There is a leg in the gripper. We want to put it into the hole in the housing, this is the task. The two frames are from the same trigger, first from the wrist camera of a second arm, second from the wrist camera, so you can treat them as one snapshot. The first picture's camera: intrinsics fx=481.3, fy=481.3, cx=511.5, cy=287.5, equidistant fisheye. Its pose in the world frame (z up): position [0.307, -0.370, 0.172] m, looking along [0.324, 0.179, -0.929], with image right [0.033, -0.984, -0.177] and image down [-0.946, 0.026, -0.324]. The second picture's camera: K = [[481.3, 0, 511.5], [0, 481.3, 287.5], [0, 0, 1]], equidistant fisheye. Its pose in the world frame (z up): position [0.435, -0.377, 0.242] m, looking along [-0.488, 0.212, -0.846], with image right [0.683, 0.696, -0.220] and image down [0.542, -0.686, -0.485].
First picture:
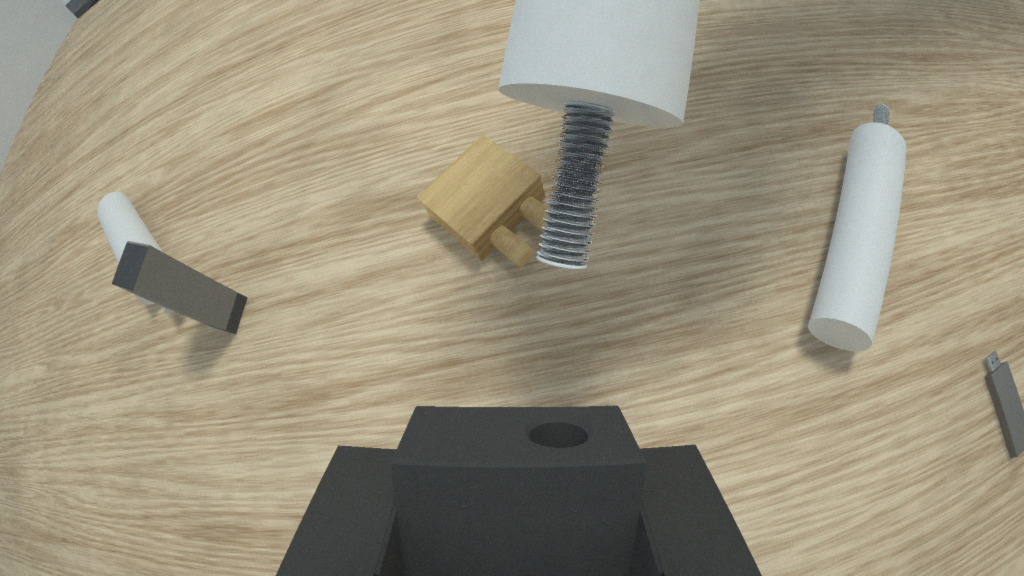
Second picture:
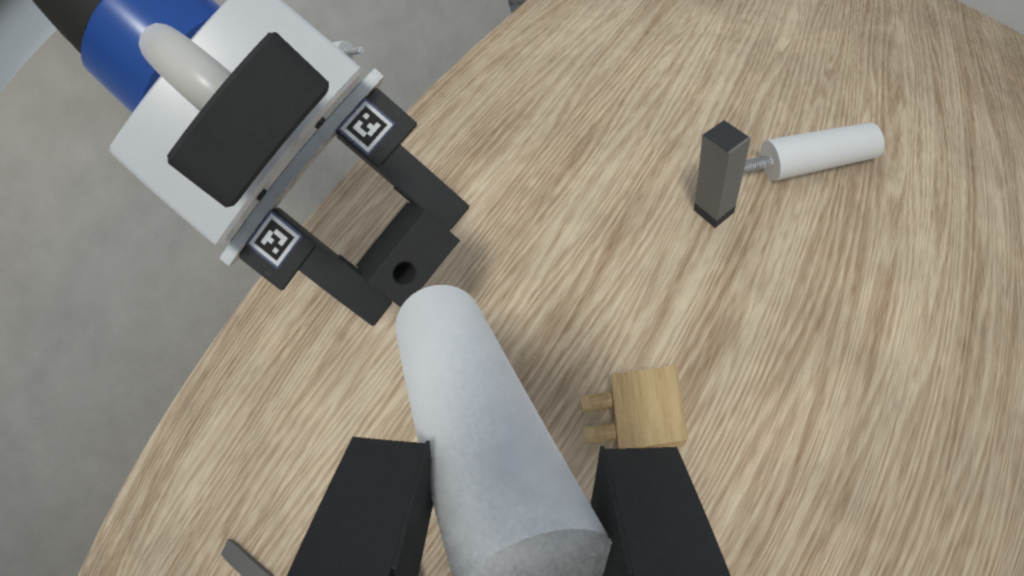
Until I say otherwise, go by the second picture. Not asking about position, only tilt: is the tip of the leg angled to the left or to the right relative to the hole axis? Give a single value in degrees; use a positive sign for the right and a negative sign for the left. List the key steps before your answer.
Tip at (429, 296)
50 mm back along its center line: (454, 369)
If it were straight, that would be at (485, 352)
The difference has a component of 30.3 px to the left
At about 3.61 px/mm, that's 30.3 / 3.61 = 8.4 mm
Its rear end leans asin(8.4 / 50) = 10° that way, so its tip points to the right
Final answer: 10
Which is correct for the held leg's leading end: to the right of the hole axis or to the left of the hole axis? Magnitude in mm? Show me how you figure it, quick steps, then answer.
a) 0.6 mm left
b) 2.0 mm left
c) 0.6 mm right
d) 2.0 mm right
Tip at (429, 296), hole at (404, 273)
Gap along the axis ≈ 26.4 mm
Pushed straight in, it lands at (409, 277)
Its miss has a component of 4.8 px to the right
Scale that way ≈ 2.41 px/mm
Offset = 4.8 / 2.41 = 2.0 mm
Final answer: d
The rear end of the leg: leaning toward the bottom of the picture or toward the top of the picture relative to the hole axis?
down
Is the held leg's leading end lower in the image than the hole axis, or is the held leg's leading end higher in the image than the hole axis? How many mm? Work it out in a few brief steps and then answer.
Tip at (429, 296), hole at (404, 273)
Gap along the axis ≈ 26.4 mm
Pushed straight in, it lands at (409, 277)
Its miss has a component of 4.6 px toward the bottom of the picture
Scale that way ≈ 2.4 px/mm
Offset = 4.6 / 2.4 = 1.9 mm
Final answer: 1.9 mm lower
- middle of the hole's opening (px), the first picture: (558, 431)
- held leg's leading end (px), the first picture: (561, 263)
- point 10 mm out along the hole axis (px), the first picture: (560, 373)
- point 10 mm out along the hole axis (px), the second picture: (411, 280)
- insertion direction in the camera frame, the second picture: [-0.45, -0.27, 0.85]
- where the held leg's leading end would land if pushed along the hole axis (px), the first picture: (557, 423)
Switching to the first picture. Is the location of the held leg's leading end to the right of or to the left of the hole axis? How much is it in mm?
0.3 mm left
